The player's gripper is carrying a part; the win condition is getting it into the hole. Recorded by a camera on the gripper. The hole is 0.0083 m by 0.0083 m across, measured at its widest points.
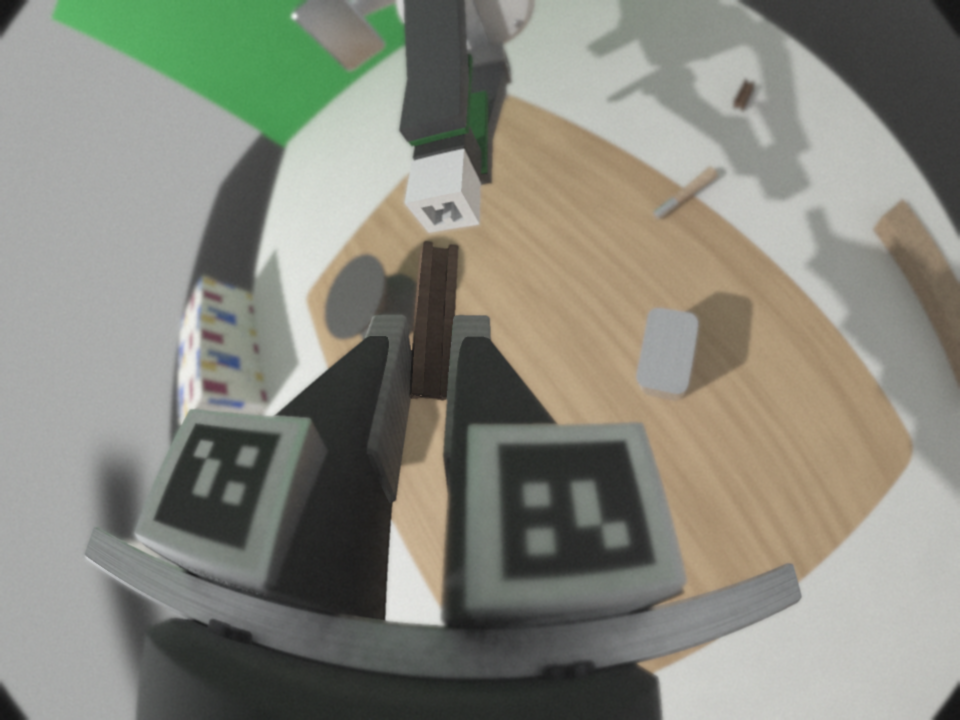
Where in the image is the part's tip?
[438, 249]
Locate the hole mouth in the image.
[443, 213]
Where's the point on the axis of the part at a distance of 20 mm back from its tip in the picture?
[432, 340]
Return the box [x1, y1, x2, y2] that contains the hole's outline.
[422, 202, 463, 224]
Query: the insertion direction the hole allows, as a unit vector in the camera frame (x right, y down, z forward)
[0.02, -0.98, 0.21]
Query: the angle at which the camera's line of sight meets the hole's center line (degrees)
55
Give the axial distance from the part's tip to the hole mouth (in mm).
13.8
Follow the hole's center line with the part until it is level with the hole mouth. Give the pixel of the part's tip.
[443, 198]
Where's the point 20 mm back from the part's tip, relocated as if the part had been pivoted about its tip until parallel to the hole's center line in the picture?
[432, 340]
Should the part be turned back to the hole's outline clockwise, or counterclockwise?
counterclockwise
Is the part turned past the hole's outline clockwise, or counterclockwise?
clockwise
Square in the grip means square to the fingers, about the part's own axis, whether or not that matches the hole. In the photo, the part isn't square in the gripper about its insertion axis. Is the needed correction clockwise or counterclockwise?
Counterclockwise
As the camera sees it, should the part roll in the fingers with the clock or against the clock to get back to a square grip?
against the clock
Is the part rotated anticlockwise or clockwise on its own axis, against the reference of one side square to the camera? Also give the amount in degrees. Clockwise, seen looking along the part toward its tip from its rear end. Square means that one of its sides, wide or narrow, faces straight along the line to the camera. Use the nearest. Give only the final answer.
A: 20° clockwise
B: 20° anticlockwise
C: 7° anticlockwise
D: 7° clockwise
D
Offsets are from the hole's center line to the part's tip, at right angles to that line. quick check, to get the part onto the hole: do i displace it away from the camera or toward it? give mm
away from the camera, 6.1 mm
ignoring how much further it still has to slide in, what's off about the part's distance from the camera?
it's too close
